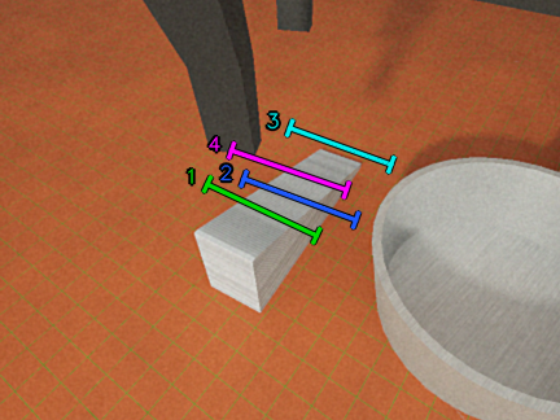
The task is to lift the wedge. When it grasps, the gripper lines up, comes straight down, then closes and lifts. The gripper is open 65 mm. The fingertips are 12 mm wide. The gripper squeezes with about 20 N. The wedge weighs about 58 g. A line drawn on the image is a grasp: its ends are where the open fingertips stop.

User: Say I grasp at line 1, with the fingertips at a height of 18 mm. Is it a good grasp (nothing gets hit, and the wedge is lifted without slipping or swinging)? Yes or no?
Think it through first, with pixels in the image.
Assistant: Open fingertips: [207, 184] and [316, 235]
Way in: clear.
The fingers overlap it by 11 mm from their tips.
Width at the pads: 27 mm
Once gripped, the pads press on it head-on.
Weight: about 58 g
Center of mass: [279, 222], 1 mm horizontally from the middle of where it's gripped
The pads can hold that.
Answer: Yes
